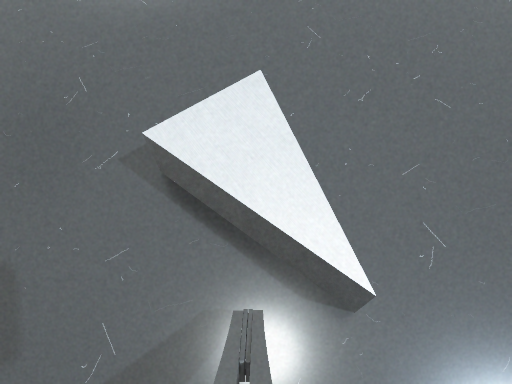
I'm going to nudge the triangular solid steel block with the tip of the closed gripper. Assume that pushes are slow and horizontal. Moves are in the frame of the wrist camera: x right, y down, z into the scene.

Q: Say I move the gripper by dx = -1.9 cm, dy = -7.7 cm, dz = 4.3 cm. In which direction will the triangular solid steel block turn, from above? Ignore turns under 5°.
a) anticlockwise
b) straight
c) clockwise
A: c

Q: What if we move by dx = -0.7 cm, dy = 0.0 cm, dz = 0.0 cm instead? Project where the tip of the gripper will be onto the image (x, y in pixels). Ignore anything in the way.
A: (231, 317)
